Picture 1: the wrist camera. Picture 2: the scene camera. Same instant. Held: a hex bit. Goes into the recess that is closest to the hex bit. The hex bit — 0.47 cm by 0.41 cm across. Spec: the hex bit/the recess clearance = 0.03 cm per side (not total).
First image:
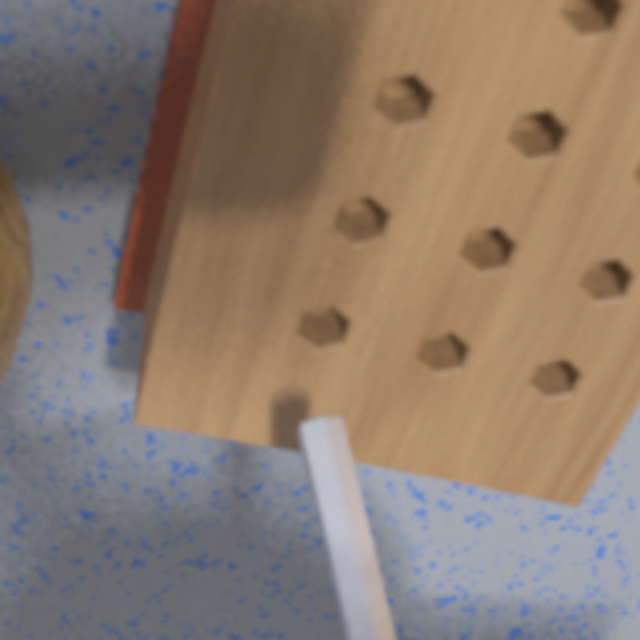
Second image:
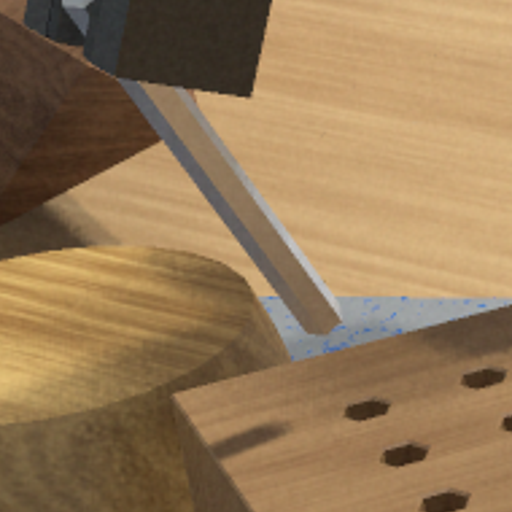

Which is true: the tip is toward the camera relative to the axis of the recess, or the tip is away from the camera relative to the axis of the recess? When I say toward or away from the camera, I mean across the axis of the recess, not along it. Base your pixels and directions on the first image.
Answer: Away
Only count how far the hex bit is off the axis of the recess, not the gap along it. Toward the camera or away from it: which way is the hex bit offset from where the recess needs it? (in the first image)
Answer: Away
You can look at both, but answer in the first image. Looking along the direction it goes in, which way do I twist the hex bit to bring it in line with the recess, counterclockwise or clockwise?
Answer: Twist it 11° clockwise.
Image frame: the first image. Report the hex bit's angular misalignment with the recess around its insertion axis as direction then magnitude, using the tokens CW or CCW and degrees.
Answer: CCW 11
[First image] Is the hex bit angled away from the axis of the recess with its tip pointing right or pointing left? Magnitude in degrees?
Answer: Left, 11 degrees
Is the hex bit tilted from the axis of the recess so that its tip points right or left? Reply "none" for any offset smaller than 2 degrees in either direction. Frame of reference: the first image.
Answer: Left
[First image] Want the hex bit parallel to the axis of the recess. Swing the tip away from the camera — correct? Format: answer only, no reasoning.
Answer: Yes
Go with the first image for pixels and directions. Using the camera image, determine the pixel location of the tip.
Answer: (319, 423)
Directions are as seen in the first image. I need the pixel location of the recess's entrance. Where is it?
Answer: (324, 329)
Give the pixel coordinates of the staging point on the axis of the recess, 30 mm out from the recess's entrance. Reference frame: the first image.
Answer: (334, 548)
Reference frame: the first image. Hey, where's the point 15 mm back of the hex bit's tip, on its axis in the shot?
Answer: (354, 570)
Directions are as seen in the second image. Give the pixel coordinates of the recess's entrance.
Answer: (365, 408)
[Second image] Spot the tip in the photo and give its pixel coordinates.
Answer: (324, 320)
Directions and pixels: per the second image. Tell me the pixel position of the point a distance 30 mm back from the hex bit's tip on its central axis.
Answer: (196, 145)
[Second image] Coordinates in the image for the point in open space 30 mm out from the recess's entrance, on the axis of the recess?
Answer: (321, 151)
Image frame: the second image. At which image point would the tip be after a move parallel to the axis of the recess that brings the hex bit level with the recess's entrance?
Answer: (341, 414)
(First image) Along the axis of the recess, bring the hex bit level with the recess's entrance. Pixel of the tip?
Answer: (315, 349)
